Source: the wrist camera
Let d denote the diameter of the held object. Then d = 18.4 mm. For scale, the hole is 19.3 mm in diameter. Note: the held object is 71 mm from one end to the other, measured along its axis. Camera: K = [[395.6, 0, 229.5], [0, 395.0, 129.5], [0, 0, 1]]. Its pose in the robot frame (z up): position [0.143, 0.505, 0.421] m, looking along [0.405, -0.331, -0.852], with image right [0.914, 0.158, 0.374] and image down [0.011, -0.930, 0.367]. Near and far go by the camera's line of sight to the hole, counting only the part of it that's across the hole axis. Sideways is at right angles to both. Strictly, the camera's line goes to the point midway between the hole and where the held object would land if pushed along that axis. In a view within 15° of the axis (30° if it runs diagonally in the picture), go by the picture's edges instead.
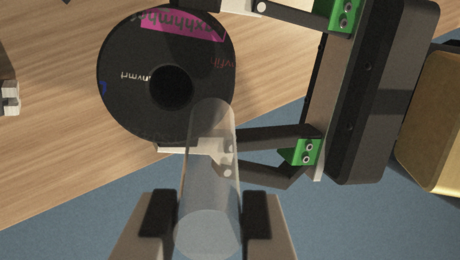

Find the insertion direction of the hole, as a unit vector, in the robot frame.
[0.40, 0.02, -0.92]
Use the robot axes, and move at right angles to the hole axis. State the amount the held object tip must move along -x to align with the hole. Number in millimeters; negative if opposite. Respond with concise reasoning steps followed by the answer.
Move right ≈ -21.2 mm, along [0.89, -0.24, 0.38]
Move to the far side ≈ -2.2 mm, along [-0.21, -0.97, -0.12]
x: -21.2 × 0.89 + -2.2 × -0.21 = -18.4 mm
=> 18.4
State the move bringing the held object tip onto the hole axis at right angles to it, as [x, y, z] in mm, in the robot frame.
[-18.5, 7.2, -7.8]
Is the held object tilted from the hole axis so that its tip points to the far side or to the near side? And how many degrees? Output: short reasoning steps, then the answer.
Tip at (212, 116)
50 mm back along its center line: (209, 187)
If it were straight, that would be at (201, 169)
The difference has a component of 14.7 px to the far side
At about 2.92 px/mm, that's 14.7 / 2.92 = 5.0 mm
Its rear end leans asin(5.0 / 50) = 6° that way, so its tip points to the near side
=> Near side, 6°
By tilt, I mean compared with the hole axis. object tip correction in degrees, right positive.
5
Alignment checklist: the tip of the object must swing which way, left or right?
right
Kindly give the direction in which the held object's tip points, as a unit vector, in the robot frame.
[0.33, 0.14, -0.93]
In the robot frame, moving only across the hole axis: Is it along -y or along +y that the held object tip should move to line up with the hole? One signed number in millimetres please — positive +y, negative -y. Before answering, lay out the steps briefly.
Move right ≈ -21.2 mm, along [0.89, -0.24, 0.38]
Move to the far side ≈ -2.2 mm, along [-0.21, -0.97, -0.12]
y: -21.2 × -0.24 + -2.2 × -0.97 = 7.2 mm
=> 7.2
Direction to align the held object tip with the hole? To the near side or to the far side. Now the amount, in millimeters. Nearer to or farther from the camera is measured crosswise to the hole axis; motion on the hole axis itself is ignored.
Near side, 2.2 mm
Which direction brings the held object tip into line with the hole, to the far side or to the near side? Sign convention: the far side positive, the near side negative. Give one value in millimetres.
-2.2
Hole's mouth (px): (170, 87)
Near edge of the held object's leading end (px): (219, 100)
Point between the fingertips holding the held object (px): (209, 209)
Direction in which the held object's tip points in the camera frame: [-0.02, -0.47, 0.88]
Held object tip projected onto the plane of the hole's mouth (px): (213, 110)
